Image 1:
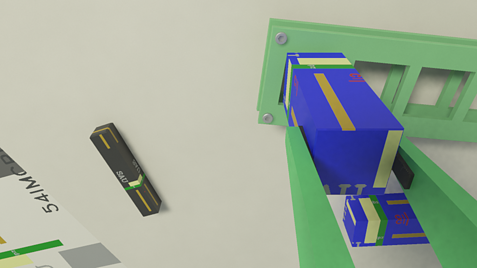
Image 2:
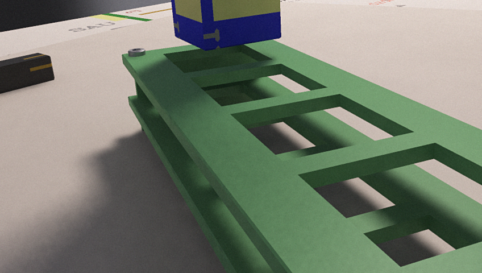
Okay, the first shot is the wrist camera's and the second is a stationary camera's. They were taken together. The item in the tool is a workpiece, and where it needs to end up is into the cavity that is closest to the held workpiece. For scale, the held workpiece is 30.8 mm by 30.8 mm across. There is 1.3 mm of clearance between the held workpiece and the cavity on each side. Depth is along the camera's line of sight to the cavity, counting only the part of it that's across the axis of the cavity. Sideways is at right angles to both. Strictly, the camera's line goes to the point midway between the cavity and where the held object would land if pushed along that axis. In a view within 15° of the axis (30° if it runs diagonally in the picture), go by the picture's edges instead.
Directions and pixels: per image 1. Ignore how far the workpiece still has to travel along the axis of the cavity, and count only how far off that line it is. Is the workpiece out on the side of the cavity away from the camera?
No
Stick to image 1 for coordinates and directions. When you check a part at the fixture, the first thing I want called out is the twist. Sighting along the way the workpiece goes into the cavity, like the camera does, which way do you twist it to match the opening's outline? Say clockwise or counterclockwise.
clockwise
